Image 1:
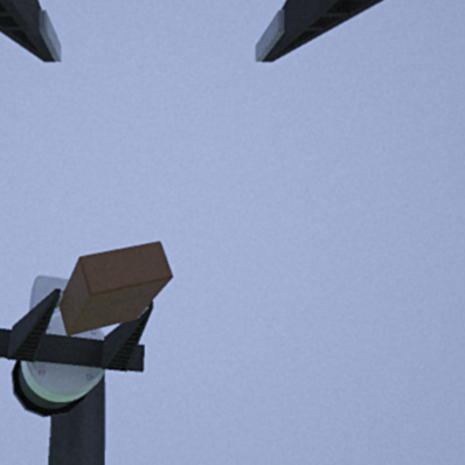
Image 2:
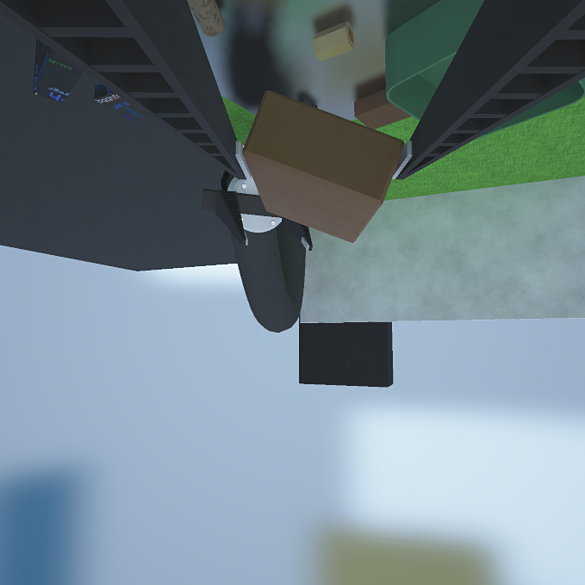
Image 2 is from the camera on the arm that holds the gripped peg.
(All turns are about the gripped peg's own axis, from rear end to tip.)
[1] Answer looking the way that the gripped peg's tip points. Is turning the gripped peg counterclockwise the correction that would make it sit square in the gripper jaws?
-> Yes
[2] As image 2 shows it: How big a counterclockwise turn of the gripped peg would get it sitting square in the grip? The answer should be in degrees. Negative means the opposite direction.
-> +21
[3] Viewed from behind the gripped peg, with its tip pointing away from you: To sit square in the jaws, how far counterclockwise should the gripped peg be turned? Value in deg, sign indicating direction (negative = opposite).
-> +21
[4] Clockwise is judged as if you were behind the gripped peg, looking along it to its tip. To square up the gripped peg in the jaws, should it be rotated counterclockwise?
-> Yes
